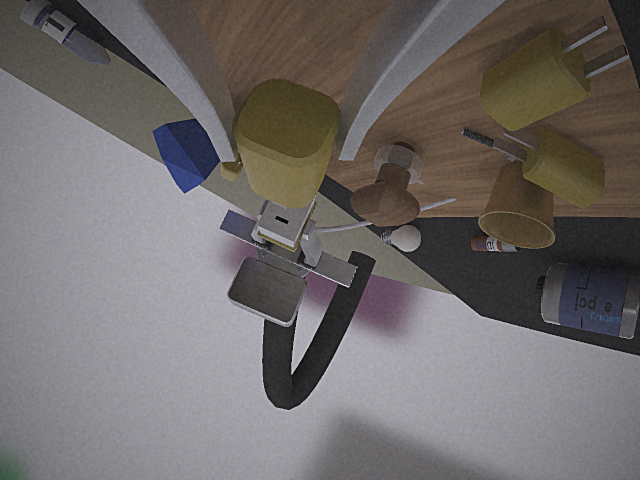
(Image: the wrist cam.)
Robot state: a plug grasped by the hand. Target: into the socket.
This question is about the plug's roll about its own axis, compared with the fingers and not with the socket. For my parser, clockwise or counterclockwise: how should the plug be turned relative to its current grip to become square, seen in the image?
counterclockwise
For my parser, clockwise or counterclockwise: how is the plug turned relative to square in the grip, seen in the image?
clockwise
